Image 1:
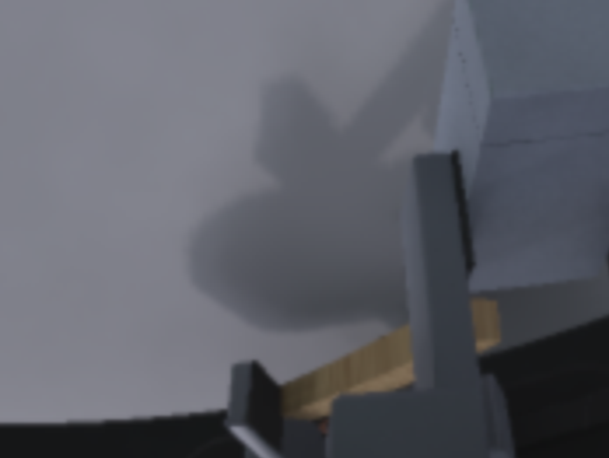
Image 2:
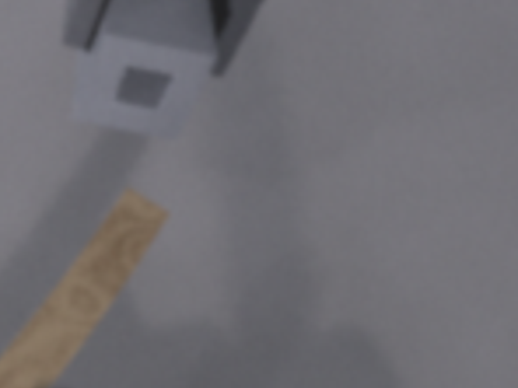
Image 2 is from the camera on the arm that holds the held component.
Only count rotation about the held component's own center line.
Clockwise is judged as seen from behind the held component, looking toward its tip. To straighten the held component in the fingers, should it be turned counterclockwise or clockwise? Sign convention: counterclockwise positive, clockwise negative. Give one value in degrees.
-10

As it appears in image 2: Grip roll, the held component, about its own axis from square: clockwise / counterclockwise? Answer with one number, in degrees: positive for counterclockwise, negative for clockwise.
+10
